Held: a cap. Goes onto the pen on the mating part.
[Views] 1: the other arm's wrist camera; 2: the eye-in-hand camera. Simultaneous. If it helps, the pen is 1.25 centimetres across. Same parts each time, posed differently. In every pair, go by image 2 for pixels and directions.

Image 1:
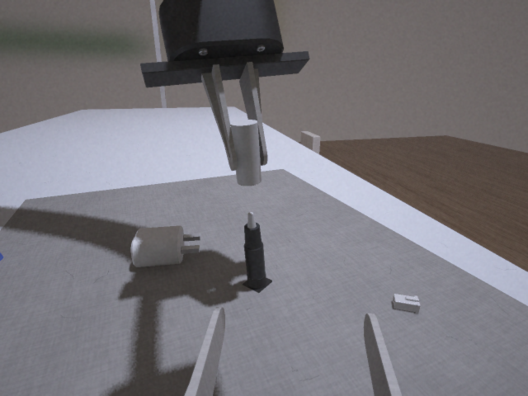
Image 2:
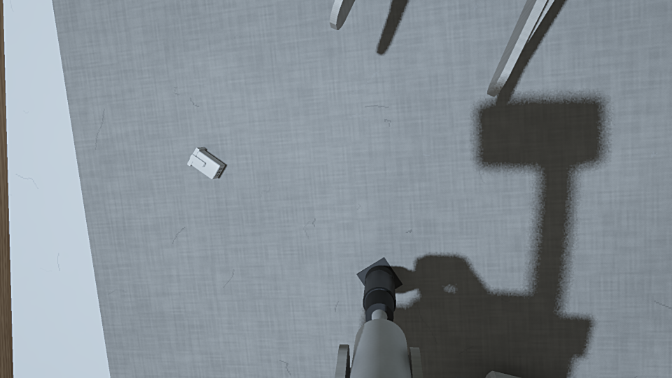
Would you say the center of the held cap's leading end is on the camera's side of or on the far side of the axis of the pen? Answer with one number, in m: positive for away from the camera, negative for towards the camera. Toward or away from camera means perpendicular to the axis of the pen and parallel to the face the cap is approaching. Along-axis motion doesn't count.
-0.0059

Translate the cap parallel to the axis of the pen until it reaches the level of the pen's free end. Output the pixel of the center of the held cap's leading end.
(380, 312)

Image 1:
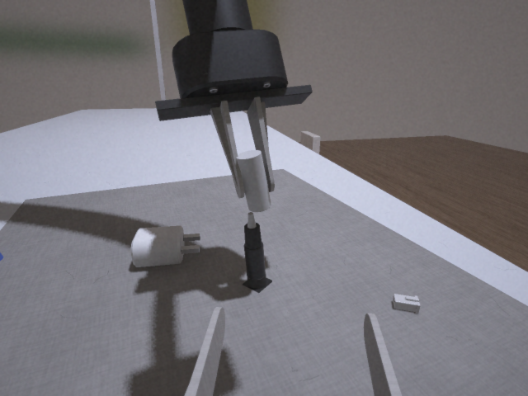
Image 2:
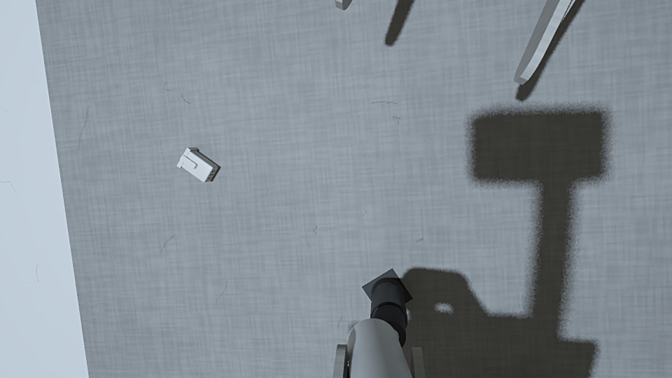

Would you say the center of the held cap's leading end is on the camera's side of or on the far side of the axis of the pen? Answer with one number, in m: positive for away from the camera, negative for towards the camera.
-0.0046

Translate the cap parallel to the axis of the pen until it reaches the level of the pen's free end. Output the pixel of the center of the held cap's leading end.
(372, 335)

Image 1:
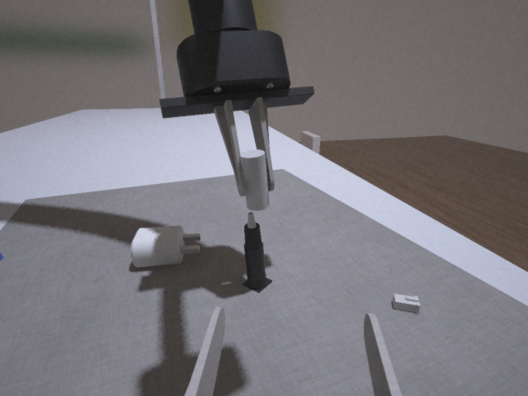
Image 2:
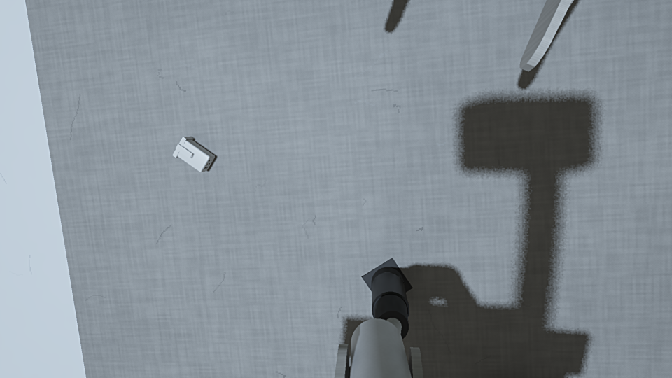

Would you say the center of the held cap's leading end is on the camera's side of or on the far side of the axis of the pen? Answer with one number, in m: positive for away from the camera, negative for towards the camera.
-0.0014

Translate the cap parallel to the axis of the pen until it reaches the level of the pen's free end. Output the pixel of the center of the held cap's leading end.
(376, 336)

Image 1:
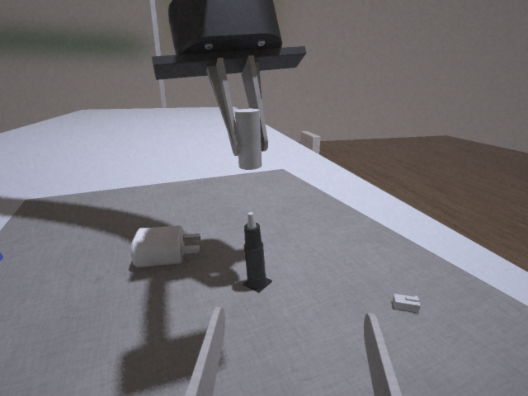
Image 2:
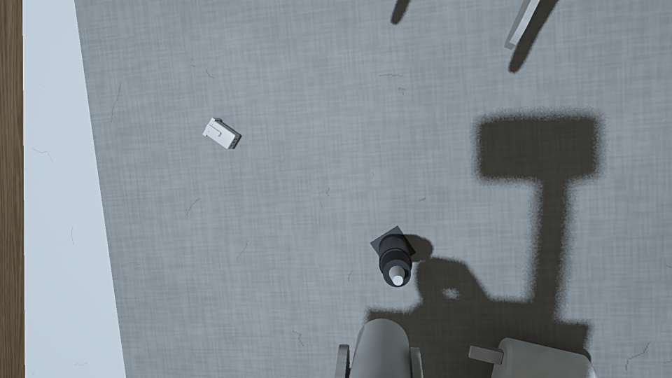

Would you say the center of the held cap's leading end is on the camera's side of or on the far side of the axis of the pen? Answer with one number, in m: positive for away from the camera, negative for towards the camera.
0.0112

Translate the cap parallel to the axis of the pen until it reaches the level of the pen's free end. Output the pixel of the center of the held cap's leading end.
(382, 310)
